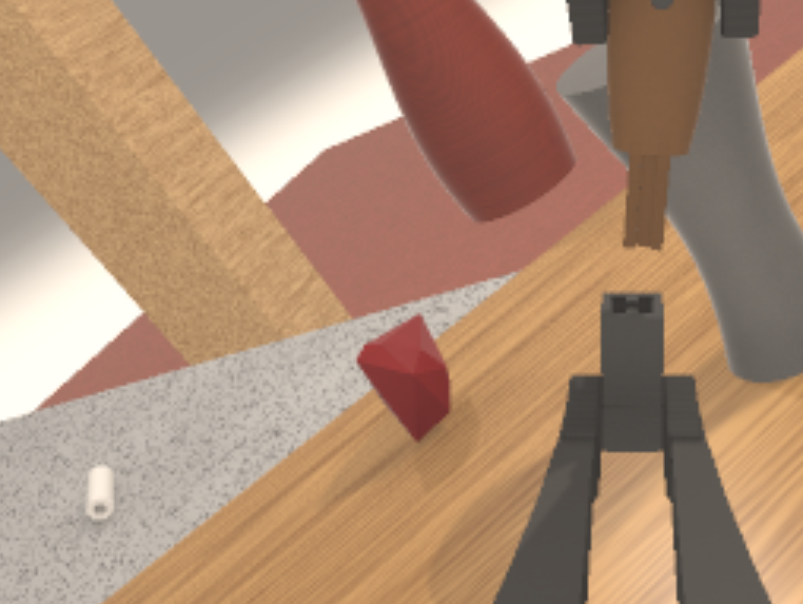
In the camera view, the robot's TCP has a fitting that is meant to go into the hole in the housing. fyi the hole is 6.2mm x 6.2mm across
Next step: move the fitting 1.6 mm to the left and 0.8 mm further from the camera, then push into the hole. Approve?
No. Swing the fitting's rear end 4 degrees to the left and 5 degrees nearer to the camera, pivoting on its tip. Twist it 3 degrees anticlockwise, as seen from its rear end. Then make that move, and guide it straight in.
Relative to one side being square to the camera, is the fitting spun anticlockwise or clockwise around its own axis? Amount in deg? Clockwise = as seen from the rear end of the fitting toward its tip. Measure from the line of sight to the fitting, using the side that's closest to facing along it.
Hard to tell from this view: somewhere between 29 degrees clockwise and 10 degrees anticlockwise. A closer look or another angle would help.
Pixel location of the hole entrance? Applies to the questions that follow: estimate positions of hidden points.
(632, 304)
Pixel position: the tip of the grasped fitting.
(643, 244)
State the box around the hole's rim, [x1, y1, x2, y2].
[611, 296, 652, 313]
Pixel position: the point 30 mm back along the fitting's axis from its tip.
(659, 31)
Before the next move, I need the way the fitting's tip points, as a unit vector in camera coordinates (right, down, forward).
[-0.07, 0.93, 0.37]
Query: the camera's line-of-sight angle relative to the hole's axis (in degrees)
65 degrees
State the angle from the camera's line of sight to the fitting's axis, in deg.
74 degrees
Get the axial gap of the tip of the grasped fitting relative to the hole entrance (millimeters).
10.1 mm
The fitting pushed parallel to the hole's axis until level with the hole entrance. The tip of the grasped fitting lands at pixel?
(642, 306)
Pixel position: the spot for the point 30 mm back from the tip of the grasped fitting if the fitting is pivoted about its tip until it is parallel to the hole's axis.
(644, 33)
